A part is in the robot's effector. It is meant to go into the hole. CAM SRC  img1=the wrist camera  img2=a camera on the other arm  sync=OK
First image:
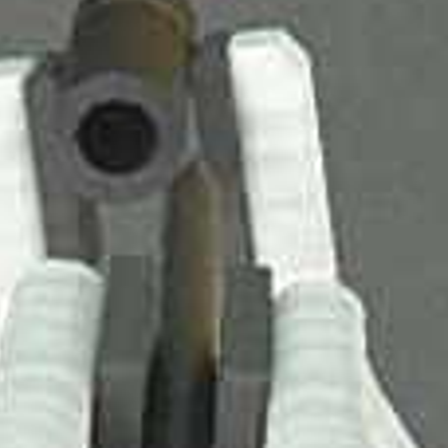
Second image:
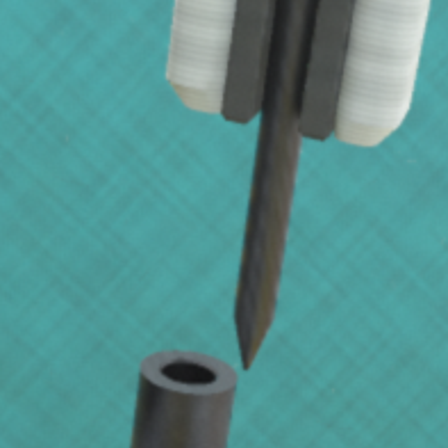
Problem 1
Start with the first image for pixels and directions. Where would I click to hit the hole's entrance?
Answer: [116, 139]
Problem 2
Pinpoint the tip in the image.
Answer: [195, 159]
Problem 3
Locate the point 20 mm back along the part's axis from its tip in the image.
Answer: [185, 326]
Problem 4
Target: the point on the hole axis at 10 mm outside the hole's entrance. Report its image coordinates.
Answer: [106, 197]
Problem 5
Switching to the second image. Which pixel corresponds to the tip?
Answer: [245, 369]
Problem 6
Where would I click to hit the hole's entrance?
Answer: [189, 371]
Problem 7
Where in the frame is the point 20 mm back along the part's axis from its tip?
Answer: [278, 150]
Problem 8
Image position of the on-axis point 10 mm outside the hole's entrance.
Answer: [204, 262]
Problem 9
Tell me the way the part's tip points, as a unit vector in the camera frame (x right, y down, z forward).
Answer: [-0.14, 0.82, 0.55]
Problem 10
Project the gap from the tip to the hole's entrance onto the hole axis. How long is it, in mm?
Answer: 1.6 mm
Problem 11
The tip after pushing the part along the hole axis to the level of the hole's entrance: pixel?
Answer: [243, 385]
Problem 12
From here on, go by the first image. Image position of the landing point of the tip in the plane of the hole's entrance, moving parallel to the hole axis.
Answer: [196, 150]
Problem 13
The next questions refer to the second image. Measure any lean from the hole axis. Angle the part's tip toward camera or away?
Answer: toward
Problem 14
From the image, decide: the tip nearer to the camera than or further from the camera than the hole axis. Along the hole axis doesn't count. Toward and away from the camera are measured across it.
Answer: Nearer
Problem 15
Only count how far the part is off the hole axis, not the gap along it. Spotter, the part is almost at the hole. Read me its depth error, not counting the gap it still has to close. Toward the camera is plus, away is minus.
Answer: +1.2 mm
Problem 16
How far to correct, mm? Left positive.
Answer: 4.8 mm
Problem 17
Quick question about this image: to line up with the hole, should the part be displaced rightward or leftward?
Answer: It should be displaced leftward.
